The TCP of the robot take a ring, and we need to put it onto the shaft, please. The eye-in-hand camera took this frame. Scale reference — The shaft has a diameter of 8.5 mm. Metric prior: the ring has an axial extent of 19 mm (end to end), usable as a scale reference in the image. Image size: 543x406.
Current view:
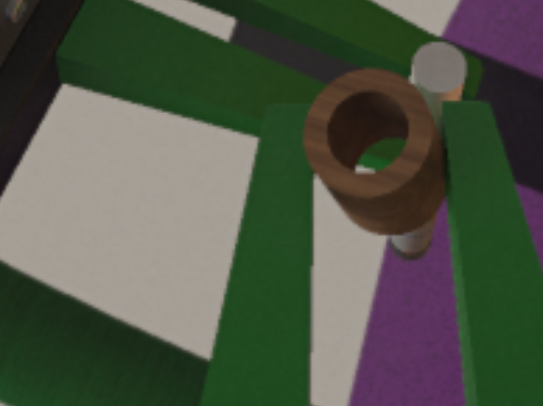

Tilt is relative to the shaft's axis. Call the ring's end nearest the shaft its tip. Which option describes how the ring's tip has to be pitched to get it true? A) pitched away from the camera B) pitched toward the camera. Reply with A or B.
B
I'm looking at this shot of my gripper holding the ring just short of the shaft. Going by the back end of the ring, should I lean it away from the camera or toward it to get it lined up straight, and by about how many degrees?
Away from the camera, 3°
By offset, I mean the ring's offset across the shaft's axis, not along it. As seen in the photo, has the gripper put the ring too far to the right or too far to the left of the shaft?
It has put it too far to the left.
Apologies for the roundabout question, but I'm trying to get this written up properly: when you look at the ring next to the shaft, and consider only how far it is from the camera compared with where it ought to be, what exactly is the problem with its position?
It's too close to the camera
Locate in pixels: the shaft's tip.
(439, 66)
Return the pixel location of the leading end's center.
(391, 175)
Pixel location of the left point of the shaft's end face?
(412, 62)
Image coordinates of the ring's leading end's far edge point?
(400, 117)
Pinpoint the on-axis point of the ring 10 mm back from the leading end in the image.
(379, 152)
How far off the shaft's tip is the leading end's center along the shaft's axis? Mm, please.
6.1 mm
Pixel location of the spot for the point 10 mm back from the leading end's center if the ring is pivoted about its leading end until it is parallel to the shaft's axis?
(394, 150)
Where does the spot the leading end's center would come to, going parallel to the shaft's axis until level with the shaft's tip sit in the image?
(390, 188)
